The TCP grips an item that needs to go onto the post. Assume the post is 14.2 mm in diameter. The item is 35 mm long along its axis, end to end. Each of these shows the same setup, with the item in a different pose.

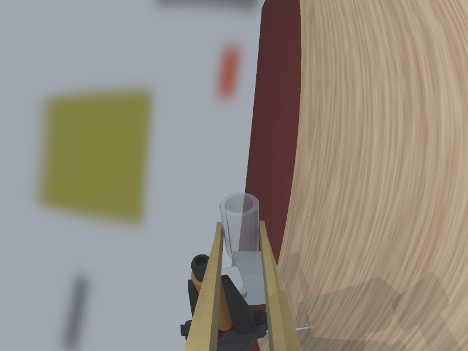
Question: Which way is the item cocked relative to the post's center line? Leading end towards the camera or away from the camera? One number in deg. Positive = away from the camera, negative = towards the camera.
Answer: 0
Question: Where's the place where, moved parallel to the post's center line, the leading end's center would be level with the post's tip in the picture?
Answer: [242, 249]

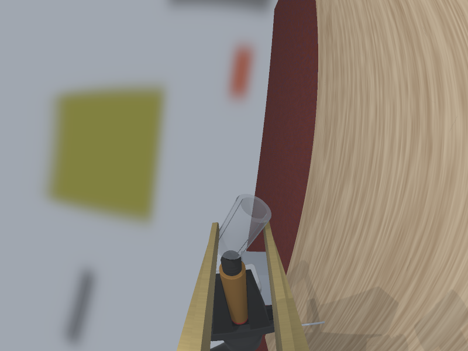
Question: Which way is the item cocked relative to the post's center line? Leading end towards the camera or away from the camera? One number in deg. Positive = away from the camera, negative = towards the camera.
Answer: +9
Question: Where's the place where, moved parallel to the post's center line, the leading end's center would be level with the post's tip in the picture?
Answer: [230, 258]

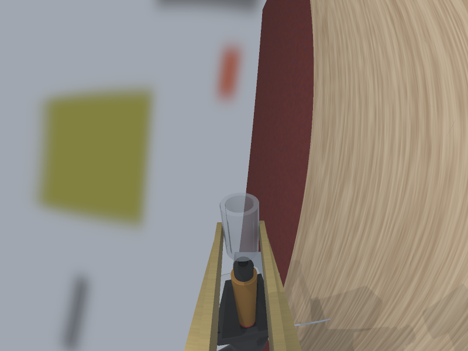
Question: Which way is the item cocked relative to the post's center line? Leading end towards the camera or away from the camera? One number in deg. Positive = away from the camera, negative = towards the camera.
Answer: 0
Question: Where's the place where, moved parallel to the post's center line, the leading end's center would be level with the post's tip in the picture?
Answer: [243, 262]
